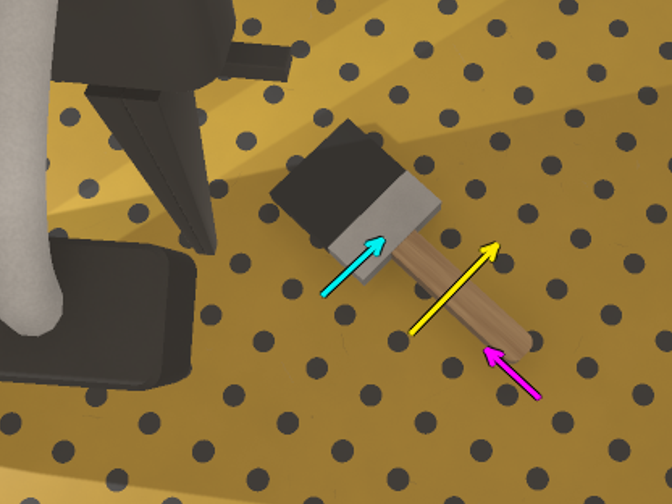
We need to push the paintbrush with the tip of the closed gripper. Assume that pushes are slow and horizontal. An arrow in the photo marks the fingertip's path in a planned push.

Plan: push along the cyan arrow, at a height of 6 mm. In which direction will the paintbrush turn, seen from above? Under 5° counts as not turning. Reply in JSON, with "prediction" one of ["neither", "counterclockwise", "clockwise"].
{"prediction": "neither"}
